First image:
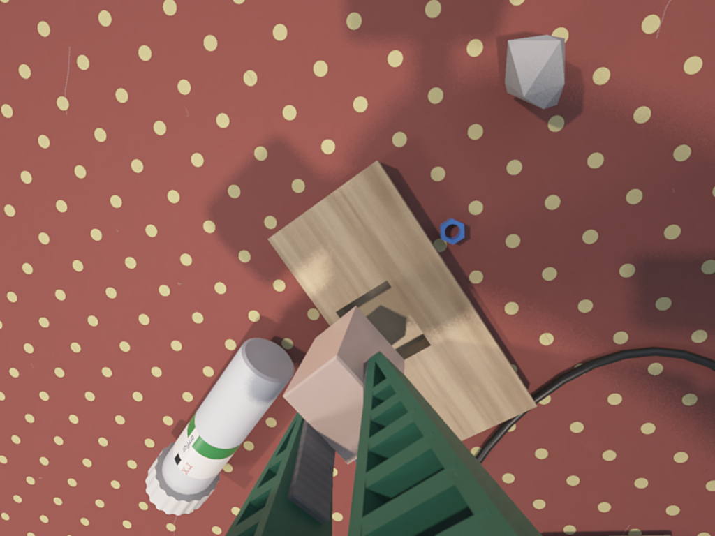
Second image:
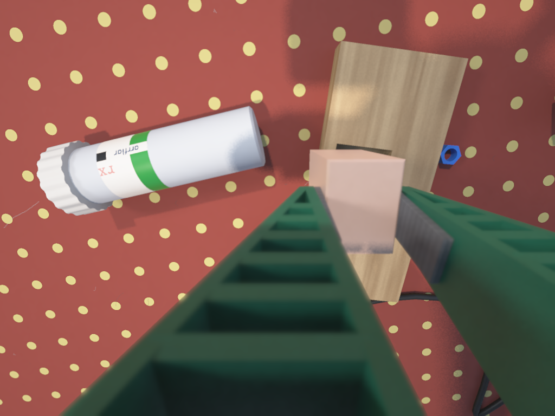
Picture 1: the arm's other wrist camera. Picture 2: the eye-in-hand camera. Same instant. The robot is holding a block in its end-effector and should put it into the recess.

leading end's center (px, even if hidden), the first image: (359, 348)
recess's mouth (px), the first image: (383, 328)
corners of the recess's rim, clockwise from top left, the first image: (335, 311), (386, 280), (431, 345), (379, 373)
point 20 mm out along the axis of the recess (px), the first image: (379, 349)
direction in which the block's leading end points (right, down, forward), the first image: [0.13, -0.24, 0.96]
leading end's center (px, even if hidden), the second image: (333, 183)
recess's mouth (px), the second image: (357, 182)
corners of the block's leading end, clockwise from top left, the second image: (311, 151), (359, 151), (354, 213), (309, 213)
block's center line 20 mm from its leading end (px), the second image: (343, 192)
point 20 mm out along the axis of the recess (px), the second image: (370, 191)
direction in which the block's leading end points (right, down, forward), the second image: [0.00, -0.28, 0.96]
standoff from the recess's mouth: 4.1 mm
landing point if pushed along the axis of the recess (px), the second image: (331, 181)
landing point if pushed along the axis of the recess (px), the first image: (360, 344)
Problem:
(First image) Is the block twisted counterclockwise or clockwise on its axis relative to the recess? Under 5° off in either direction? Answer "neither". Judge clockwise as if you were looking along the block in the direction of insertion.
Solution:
counterclockwise
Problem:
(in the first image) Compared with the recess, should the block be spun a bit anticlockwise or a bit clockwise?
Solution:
clockwise
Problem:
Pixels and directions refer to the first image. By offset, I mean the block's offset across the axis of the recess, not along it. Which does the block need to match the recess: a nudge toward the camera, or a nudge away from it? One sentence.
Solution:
It needs a nudge toward the camera.
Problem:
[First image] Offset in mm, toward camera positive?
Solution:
-10.0 mm
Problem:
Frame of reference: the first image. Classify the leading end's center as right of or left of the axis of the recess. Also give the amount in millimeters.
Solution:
left, 8.2 mm
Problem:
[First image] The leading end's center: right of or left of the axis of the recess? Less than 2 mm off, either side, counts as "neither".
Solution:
left
